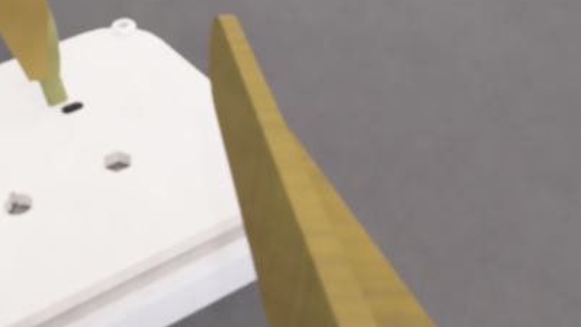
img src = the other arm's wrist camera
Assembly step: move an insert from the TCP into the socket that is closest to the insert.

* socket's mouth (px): [72, 107]
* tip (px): [58, 102]
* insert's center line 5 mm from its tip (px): [51, 83]
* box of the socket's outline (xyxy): [60, 101, 83, 114]
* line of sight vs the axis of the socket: 53 degrees
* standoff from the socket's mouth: 3.0 mm
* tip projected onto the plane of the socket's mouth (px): [60, 112]
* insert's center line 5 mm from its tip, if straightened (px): [55, 84]
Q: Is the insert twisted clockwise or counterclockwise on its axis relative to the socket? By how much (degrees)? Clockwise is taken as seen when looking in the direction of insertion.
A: clockwise, 11 degrees
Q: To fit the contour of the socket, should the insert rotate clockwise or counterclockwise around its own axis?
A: counterclockwise
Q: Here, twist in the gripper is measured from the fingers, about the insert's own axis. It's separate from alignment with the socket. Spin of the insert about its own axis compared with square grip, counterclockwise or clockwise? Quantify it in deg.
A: counterclockwise, 10 degrees
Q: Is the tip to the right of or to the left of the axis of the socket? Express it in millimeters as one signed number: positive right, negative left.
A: -3.0
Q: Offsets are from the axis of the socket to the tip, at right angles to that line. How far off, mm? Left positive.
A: 3.0 mm
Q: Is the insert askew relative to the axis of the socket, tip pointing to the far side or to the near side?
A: near side
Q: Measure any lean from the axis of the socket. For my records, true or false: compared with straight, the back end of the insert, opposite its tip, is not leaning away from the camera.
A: False
